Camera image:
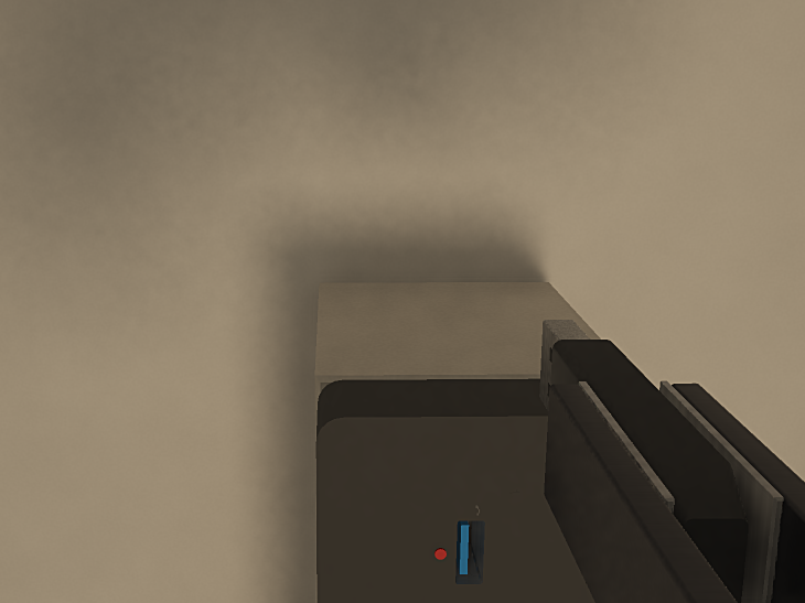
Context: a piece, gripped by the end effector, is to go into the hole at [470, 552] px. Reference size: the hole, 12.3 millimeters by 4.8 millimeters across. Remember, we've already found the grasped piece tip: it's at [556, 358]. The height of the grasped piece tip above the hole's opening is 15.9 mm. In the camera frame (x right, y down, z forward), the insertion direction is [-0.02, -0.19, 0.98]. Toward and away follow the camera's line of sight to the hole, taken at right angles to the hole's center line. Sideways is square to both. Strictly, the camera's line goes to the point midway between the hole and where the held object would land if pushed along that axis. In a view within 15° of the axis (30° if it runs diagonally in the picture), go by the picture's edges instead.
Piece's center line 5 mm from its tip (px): [565, 371]
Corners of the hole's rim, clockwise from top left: [457, 520], [485, 520], [482, 584], [455, 584]
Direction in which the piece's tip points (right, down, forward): [-0.01, -0.18, 0.98]
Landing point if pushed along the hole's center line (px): [530, 322]

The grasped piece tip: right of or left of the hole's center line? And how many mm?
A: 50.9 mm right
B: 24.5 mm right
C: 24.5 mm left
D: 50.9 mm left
B

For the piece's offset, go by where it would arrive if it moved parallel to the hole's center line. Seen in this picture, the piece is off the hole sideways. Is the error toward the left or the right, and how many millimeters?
Toward the right, 24.5 mm

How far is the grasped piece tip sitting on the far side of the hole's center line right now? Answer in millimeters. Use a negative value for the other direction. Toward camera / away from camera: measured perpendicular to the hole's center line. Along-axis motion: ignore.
-35.2

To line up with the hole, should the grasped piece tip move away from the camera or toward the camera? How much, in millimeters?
35.2 mm away
